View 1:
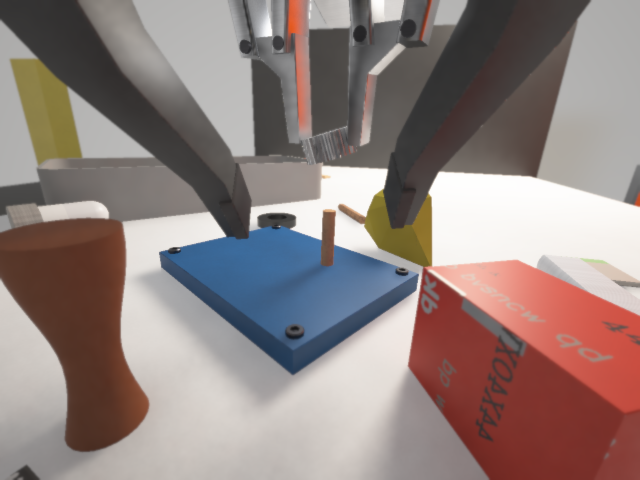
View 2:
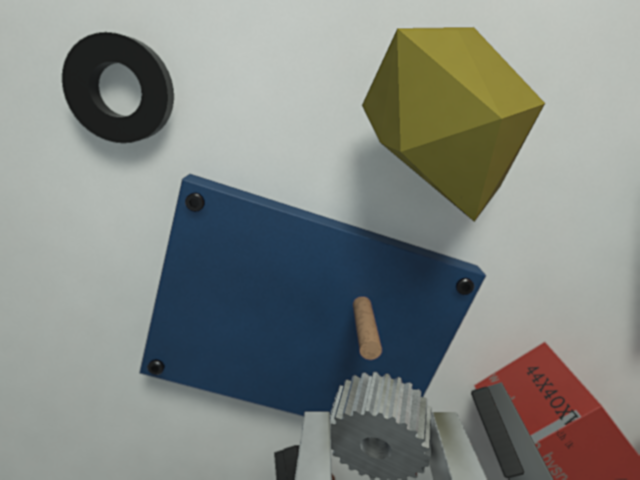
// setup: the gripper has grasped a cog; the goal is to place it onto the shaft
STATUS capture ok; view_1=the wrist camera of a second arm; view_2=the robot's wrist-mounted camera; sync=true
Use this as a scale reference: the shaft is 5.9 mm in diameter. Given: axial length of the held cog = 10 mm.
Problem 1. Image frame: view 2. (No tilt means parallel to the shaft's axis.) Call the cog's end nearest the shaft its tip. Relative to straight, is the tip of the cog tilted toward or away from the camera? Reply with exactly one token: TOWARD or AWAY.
TOWARD

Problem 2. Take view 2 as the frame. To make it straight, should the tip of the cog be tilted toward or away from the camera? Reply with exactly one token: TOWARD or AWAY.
AWAY

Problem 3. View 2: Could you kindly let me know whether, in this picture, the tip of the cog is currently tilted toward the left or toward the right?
The tip is tilted toward the right.

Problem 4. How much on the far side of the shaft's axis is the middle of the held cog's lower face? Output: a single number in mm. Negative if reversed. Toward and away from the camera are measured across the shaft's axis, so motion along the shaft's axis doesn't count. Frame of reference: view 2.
-0.6
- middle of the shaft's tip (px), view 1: (329, 210)
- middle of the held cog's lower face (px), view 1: (332, 157)
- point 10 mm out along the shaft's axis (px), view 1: (330, 187)
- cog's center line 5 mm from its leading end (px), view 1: (328, 145)
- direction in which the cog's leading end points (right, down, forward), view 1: [0.27, 0.90, 0.33]
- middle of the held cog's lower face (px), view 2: (382, 408)
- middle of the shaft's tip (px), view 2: (370, 350)
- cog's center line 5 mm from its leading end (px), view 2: (379, 427)
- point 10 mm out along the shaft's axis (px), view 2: (375, 374)
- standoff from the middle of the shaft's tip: 22.5 mm
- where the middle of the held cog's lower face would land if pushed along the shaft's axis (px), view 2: (370, 348)
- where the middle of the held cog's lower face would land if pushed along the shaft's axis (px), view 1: (329, 210)
